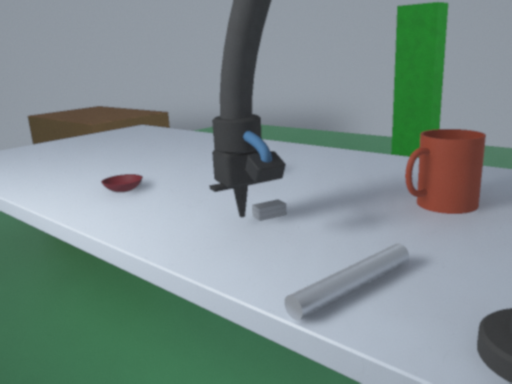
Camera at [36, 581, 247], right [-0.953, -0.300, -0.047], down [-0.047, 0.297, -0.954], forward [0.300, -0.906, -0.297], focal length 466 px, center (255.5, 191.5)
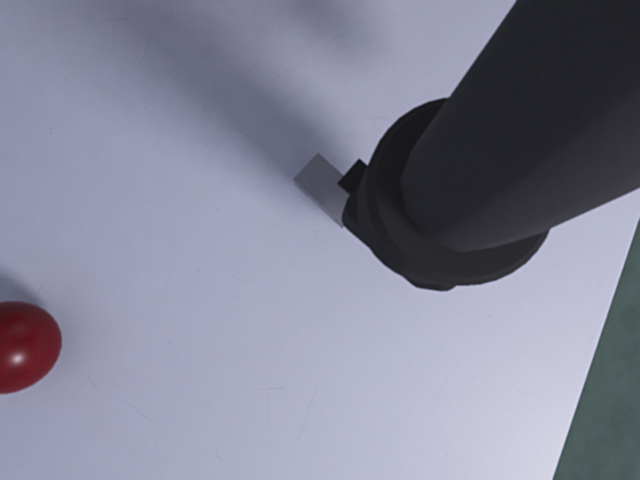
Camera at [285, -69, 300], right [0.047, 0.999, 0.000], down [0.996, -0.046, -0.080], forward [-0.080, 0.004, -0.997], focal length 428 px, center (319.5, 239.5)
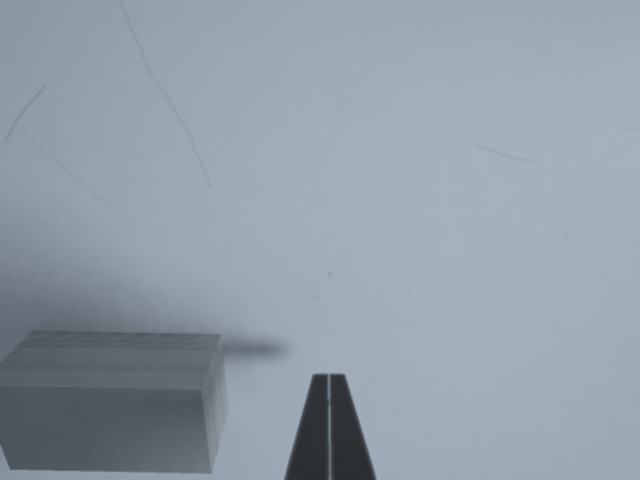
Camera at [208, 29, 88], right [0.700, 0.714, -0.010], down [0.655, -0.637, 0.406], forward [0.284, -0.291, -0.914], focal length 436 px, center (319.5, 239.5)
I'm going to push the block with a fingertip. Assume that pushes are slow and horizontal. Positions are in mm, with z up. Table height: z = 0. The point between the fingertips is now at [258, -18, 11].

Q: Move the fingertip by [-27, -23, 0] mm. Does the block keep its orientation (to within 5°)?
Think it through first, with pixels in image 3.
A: The push goes from [328, 380] to [171, 368].
In image 3, it goes mostly left.
The center of mass is at [119, 399]. Projected to the push's height, it's at [116, 403].
The push's line passes above the center of mass.
Pushing left, above the center of mass, turns it counterclockwise.
Answer: No.
